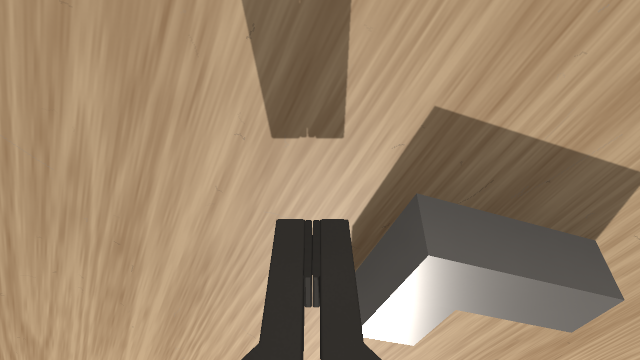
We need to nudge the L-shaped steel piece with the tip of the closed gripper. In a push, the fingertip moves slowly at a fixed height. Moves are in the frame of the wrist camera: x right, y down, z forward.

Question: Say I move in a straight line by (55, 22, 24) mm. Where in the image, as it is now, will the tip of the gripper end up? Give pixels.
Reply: (466, 291)

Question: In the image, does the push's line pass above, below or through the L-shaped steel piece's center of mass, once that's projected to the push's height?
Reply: Through it

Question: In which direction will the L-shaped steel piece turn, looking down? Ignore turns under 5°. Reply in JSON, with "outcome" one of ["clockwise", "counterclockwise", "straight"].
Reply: {"outcome": "straight"}
